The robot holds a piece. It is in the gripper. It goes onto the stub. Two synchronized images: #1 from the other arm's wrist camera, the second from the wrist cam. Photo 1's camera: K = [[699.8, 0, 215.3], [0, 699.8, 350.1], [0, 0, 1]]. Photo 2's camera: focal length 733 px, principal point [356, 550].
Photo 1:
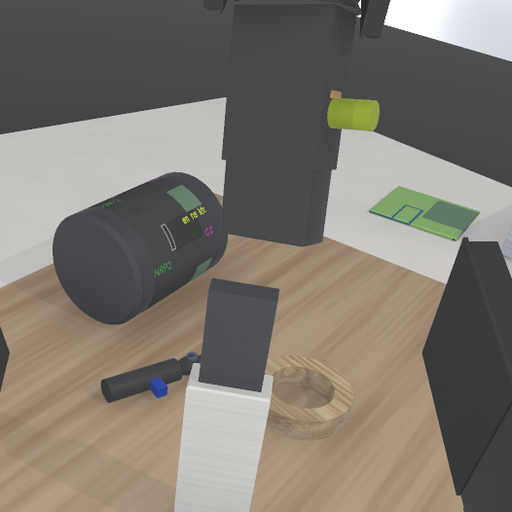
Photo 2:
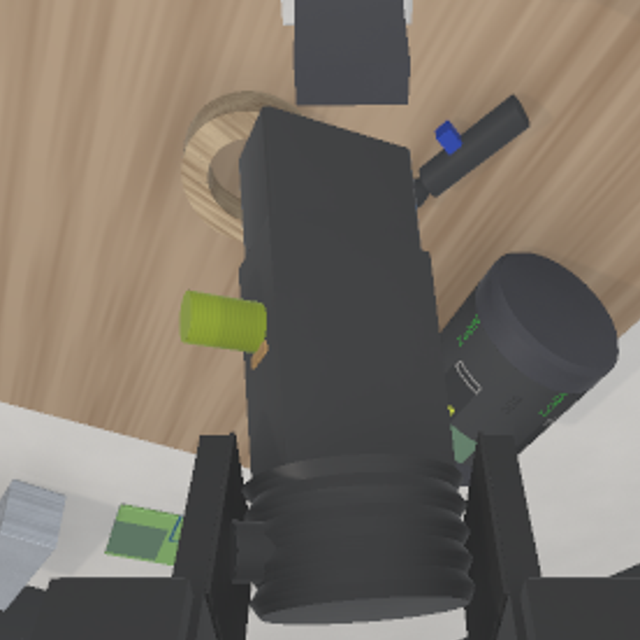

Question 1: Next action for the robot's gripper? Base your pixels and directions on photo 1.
Swing the piece's back end 3.0° right and 17.8° towards the camera, pivoting on its leading end. Turn it 25.2° counterclockwise, as seen from its back end. Move the piece 4.6 mm left and 1.8 mm towards the camera. Then push it straight on.

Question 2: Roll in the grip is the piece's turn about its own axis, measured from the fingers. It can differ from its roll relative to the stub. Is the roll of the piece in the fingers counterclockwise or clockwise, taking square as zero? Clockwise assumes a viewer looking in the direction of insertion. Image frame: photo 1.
Clockwise
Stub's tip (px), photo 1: [244, 289]
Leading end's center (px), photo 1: [270, 237]
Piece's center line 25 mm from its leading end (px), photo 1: [282, 132]
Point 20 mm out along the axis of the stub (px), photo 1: [254, 218]
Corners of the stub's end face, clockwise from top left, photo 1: [212, 278], [279, 288], [277, 301], [208, 289]
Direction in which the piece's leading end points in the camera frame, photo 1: [-0.08, 0.95, 0.31]
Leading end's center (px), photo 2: [324, 154]
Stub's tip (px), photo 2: [352, 84]
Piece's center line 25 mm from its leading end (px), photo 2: [338, 308]
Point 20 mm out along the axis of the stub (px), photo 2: [356, 163]
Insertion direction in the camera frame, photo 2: [-0.03, -0.87, 0.49]
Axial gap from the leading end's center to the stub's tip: 14.8 mm
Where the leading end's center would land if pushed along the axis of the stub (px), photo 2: [323, 97]
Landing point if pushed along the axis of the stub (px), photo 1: [262, 288]

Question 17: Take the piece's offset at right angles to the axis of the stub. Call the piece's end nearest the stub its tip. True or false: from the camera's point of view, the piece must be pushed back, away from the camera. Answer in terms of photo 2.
False

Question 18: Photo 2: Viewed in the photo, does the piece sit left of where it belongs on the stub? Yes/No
Yes

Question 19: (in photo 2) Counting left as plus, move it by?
-4.6 mm
